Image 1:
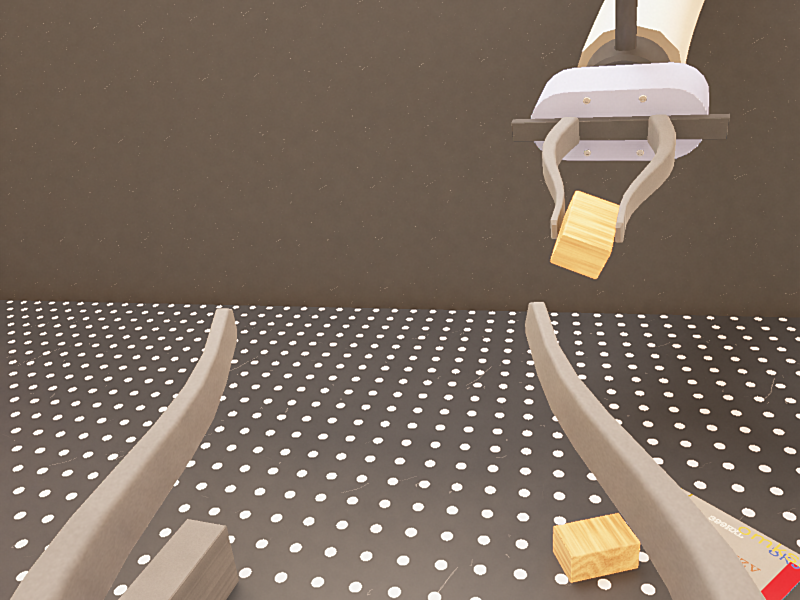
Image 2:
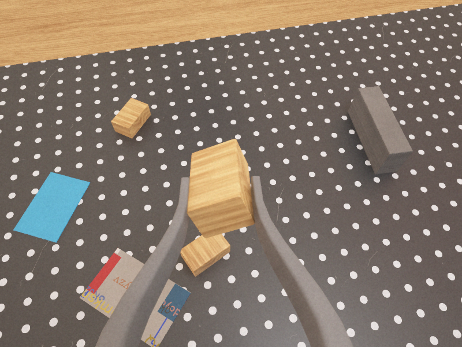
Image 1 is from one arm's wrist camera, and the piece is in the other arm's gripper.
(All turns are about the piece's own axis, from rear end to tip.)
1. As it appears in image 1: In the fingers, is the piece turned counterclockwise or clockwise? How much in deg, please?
21.7° clockwise
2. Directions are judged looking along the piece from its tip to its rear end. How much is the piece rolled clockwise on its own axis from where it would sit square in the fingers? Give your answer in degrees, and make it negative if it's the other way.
21.7
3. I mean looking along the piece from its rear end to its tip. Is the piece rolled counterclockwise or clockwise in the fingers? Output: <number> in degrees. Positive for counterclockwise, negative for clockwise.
21.7
